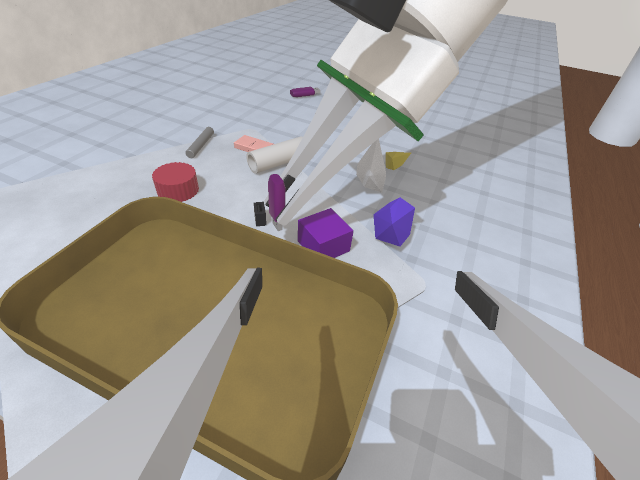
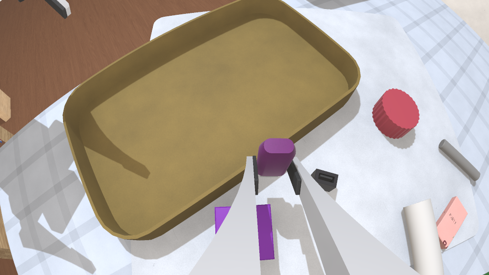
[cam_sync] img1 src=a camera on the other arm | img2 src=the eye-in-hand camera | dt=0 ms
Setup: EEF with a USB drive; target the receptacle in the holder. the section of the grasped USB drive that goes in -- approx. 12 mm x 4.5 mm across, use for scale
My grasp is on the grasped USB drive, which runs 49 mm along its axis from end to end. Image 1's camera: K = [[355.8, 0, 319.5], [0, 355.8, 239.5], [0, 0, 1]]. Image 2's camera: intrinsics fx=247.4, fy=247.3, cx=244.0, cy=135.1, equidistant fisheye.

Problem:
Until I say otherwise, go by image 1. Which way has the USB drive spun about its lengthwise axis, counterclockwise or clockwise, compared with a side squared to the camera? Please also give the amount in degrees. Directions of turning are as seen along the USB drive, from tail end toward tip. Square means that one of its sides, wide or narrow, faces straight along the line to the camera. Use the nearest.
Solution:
Can't tell exactly from this view: probably between 11° counterclockwise and 41° counterclockwise. I'd look again from closer, or from another side.
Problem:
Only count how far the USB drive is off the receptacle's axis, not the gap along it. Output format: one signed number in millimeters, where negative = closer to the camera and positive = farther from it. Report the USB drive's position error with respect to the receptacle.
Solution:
-40.4
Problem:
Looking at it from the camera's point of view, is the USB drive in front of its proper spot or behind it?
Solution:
front
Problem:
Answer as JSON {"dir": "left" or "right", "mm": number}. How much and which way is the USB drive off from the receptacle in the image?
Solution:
{"dir": "right", "mm": 15.5}
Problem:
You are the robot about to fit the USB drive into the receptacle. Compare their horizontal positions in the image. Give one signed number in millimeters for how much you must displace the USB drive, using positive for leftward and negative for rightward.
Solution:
+15.5 mm
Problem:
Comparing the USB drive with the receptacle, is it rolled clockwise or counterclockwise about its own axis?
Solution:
counterclockwise
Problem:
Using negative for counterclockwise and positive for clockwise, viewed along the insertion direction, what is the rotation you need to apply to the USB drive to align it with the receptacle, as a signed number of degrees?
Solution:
+16°
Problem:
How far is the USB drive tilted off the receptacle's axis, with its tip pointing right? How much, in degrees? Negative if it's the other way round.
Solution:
0
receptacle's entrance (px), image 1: [259, 207]
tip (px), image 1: [277, 226]
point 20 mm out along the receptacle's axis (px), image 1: [258, 190]
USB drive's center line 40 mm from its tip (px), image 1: [276, 188]
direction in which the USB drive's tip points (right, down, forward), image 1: [-0.07, 0.72, 0.69]
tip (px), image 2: [269, 173]
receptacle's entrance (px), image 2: [326, 177]
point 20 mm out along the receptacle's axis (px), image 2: [335, 169]
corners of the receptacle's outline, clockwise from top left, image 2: [319, 172], [334, 176], [333, 183], [318, 178]
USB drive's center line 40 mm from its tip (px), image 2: [276, 152]
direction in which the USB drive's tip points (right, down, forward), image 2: [0.00, 0.41, 0.91]
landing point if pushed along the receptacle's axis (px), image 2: [267, 177]
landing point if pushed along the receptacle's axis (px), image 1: [277, 235]
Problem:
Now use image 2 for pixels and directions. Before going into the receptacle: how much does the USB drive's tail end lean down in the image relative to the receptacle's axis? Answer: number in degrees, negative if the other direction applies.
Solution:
0
